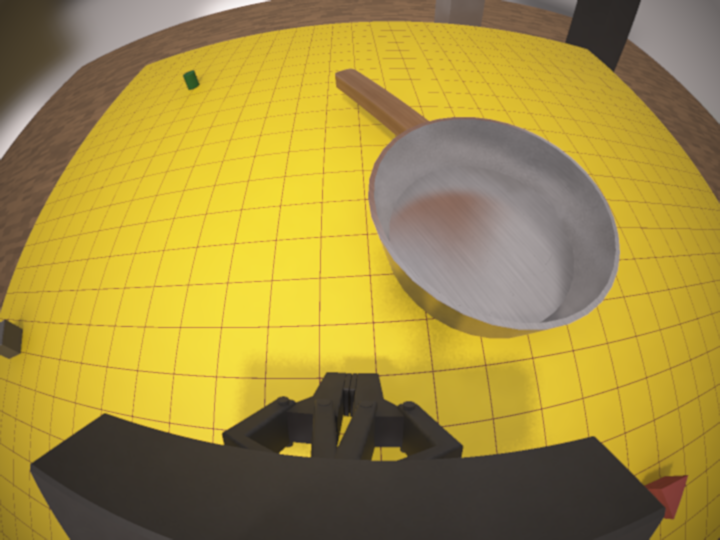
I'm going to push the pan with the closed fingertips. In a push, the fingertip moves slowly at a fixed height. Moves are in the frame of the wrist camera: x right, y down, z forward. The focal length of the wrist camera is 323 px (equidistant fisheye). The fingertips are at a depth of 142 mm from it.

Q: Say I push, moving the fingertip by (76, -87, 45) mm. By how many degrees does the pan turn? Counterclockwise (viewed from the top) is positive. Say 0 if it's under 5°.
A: 0

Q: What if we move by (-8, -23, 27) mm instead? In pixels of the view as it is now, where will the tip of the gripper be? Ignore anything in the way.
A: (337, 327)

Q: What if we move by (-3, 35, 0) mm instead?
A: (347, 450)

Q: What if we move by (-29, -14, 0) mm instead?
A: (287, 355)

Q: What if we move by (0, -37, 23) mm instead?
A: (353, 301)

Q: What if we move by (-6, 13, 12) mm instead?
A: (341, 400)

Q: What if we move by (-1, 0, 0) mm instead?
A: (350, 386)

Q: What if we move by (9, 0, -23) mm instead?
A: (373, 406)

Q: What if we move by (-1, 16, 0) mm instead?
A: (350, 416)
